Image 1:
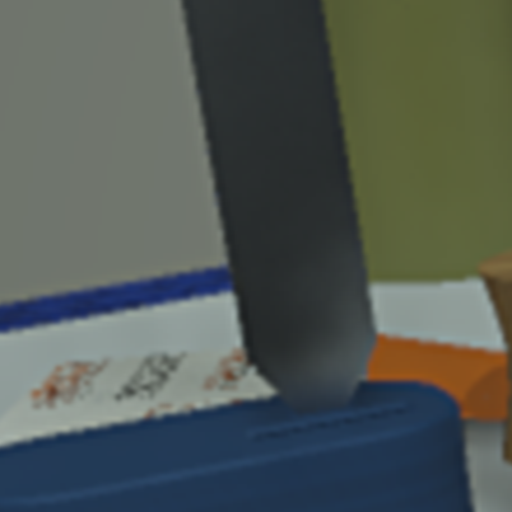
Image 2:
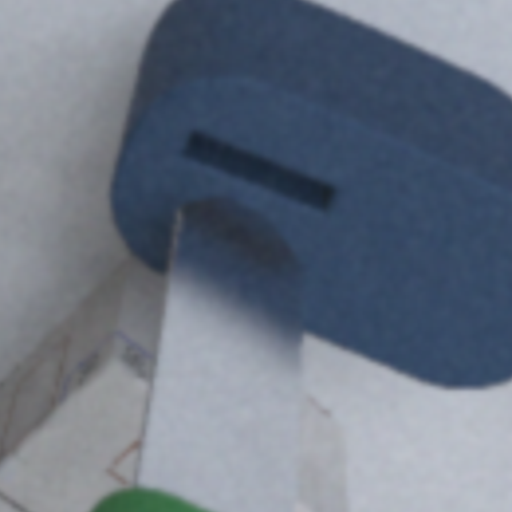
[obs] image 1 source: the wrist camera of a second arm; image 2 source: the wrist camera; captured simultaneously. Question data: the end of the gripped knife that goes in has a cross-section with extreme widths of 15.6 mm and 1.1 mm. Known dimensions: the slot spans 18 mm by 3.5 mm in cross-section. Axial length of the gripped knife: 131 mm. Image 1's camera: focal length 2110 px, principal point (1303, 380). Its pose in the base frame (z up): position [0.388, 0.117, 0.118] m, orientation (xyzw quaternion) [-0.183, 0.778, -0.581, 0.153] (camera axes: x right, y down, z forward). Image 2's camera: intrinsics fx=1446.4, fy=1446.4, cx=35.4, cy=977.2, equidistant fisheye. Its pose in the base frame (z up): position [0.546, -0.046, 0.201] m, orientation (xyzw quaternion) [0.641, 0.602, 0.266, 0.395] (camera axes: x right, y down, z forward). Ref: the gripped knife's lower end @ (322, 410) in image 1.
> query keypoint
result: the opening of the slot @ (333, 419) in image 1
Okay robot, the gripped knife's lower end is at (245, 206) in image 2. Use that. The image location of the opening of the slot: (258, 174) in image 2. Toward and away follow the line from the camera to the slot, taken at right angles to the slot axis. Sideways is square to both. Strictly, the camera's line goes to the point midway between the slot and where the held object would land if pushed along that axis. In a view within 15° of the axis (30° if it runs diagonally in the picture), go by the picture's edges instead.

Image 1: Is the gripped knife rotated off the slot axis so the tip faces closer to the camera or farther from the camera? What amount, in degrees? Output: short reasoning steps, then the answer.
If it were straight, the gripped knife would be seen about 75° from end-on
It's seen about 78° from end-on
Its tail end leans 78 - 75 = 3° farther from the camera, so its tip points closer to the camera
Answer: 3 degrees closer
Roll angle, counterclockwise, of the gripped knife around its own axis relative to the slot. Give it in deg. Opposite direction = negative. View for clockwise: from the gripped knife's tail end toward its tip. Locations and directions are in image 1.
-7
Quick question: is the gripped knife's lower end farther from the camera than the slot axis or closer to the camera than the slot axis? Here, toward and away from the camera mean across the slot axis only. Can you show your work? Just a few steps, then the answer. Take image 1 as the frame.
Image 1: tip at (322, 410), slot at (333, 419)
Image 2: tip at (245, 206), slot at (258, 174)
Let g be the gap along the axis, d the offset away from image 1's camera, and s the offset to the right in image 1
s ≈ -1.0 mm
In image 1 it looks 1.3 mm out along the axis: 0.97 g + 0.26 d = 1.3
In image 2 it looks 4.0 mm out along the axis: 0.41 g + 0.78 d - 0.48 s = 4.0
Solving: g = 0.2 mm, d = 4.4 mm
Answer: farther
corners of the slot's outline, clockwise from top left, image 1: (253, 430), (403, 403), (411, 409), (259, 437)
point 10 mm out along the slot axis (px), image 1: (321, 343)
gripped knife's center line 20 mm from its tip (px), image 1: (296, 256)
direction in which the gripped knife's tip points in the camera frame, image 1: [0.06, 0.97, 0.24]
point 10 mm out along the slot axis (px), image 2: (257, 210)
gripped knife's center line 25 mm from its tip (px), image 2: (234, 317)
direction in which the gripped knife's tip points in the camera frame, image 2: [0.15, -0.85, 0.50]
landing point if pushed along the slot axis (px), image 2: (245, 206)
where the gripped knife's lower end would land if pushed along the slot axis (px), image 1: (323, 412)
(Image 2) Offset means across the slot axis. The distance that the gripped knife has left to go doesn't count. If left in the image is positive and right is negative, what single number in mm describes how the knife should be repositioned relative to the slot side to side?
-1.4 mm
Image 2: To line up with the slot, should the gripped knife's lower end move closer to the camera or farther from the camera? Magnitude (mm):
4.4 mm closer
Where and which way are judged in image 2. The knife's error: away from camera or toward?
Away from the camera.
